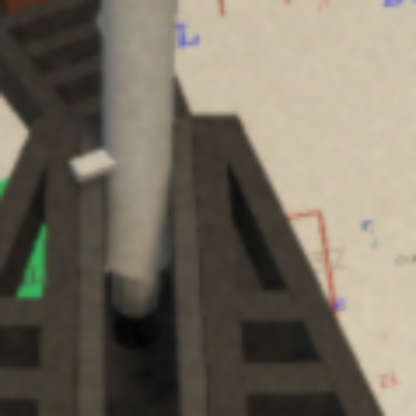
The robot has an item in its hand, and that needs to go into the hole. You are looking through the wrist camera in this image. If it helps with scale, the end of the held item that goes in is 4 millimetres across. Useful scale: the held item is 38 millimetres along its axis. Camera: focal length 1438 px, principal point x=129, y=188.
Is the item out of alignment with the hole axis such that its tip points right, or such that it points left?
Left
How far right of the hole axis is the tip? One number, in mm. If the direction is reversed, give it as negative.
0.0
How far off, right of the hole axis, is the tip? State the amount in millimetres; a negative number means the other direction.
0.0
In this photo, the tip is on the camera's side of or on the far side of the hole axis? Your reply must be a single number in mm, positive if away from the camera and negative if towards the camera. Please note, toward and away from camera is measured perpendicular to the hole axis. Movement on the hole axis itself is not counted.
0.2
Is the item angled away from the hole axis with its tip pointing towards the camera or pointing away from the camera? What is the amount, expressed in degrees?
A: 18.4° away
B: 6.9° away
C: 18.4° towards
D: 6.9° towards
D
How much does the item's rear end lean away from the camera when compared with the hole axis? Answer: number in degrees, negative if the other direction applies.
6.9
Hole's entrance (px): x=136, y=329
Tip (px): x=135, y=301
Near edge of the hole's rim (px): x=136, y=350
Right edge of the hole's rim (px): x=161, y=329
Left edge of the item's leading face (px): x=113, y=301
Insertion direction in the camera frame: [0.02, 0.67, 0.75]
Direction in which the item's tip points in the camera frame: [-0.01, 0.75, 0.66]
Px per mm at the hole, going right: 10.9
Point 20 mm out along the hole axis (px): x=132, y=184
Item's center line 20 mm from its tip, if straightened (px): x=131, y=148
